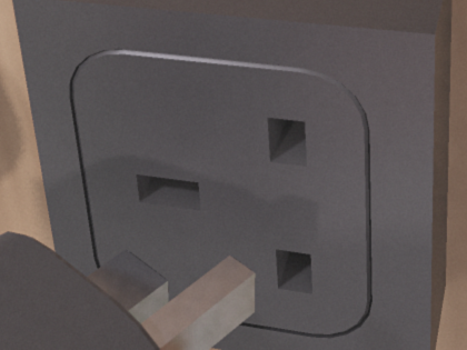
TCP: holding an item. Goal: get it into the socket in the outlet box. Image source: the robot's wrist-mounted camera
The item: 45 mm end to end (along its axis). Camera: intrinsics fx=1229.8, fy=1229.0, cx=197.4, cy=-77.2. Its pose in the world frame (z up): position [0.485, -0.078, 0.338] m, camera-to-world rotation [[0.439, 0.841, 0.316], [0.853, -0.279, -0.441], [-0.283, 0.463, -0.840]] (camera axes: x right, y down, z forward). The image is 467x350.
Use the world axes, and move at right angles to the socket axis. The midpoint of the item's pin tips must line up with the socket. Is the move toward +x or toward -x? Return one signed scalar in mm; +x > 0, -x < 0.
-5
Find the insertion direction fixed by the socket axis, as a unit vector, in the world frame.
[0.00, 0.00, -1.00]
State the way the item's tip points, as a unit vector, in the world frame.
[0.19, 0.44, -0.88]
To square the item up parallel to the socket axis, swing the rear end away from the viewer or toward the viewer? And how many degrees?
10.2° toward
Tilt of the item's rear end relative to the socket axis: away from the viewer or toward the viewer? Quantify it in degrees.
10.2° away
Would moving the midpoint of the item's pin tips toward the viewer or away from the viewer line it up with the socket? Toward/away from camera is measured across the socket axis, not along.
toward
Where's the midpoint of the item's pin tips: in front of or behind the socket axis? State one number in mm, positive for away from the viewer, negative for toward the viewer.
+5
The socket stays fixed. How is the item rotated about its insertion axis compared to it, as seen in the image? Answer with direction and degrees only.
clockwise 4.2 degrees
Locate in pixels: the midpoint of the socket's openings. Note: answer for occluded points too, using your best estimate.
[221, 199]
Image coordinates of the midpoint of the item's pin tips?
[190, 304]
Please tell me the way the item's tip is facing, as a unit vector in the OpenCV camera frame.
[0.71, -0.37, 0.61]
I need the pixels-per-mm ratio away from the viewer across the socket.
5.5
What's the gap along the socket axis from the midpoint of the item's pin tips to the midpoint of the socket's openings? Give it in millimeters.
14 mm
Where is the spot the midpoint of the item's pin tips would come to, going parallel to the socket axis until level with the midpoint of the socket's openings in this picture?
[220, 229]
